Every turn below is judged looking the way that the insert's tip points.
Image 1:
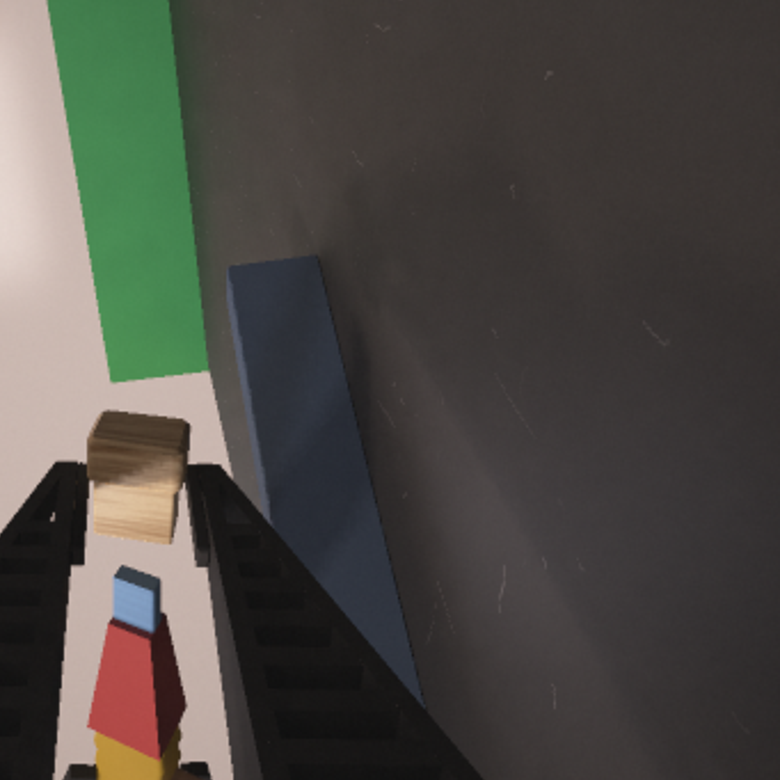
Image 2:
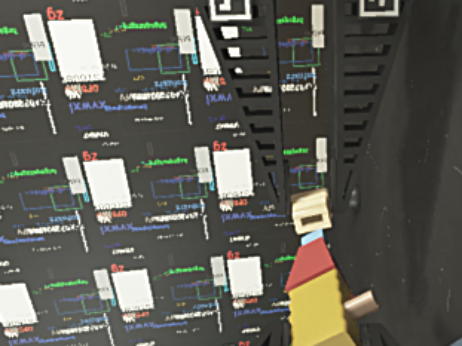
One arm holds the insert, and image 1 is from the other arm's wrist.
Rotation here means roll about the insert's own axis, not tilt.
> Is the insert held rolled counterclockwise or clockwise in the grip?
Counterclockwise

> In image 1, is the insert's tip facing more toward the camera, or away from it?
Toward
